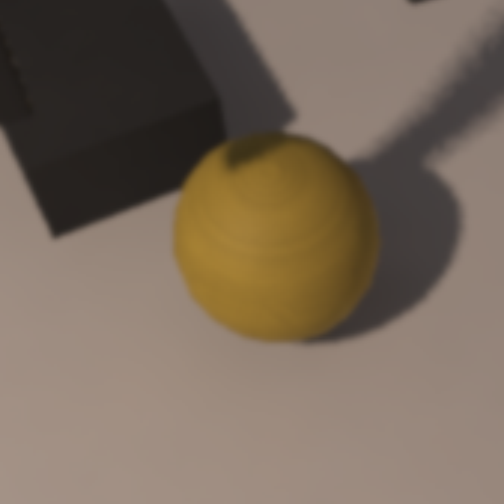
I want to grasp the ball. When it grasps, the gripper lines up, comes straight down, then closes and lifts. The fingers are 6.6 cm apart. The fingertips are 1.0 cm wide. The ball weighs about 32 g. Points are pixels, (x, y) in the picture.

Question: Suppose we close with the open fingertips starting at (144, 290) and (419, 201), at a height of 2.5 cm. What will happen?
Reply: It's held firmly, and lifts cleanly.
